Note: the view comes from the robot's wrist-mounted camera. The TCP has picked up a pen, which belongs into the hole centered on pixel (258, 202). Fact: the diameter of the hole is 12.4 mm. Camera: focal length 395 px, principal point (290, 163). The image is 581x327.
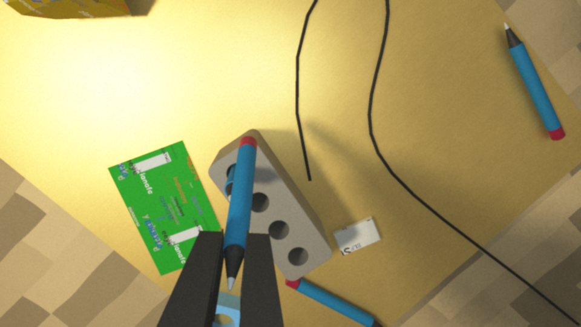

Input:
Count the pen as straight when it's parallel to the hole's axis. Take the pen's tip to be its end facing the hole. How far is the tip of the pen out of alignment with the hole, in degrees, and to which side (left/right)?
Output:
2.0 degrees, right
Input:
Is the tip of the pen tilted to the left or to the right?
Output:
The tip is tilted to the right.
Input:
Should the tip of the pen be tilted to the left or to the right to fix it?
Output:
The tip should be tilted to the left.
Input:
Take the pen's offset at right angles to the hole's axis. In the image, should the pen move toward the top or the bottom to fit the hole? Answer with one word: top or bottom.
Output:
bottom
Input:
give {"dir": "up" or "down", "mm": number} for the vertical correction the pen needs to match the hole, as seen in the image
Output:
{"dir": "down", "mm": 38.9}
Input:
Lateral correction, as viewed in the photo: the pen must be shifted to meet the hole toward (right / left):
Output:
Right
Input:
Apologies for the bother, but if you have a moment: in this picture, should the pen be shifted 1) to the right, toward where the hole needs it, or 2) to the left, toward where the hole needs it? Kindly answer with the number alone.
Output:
1
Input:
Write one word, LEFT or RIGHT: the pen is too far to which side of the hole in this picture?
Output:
LEFT
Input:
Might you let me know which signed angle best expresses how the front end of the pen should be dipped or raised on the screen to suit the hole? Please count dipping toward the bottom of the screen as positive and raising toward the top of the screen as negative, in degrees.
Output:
+21.3°
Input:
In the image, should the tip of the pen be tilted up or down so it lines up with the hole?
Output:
down
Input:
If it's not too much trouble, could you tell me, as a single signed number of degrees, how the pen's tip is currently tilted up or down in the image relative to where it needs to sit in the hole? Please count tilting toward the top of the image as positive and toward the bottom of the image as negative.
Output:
+21.3°
